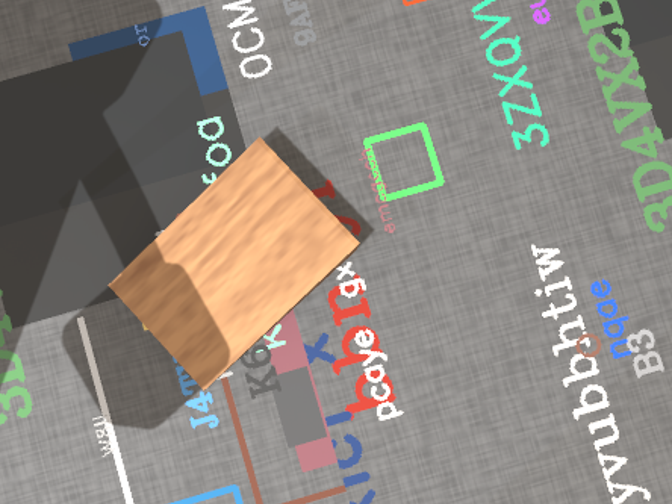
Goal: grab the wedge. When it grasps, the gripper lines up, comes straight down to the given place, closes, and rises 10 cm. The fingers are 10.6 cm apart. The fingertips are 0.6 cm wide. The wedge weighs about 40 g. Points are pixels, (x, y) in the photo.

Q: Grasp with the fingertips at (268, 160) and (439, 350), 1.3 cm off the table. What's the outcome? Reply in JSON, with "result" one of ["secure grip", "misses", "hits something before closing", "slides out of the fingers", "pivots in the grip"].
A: {"result": "hits something before closing"}
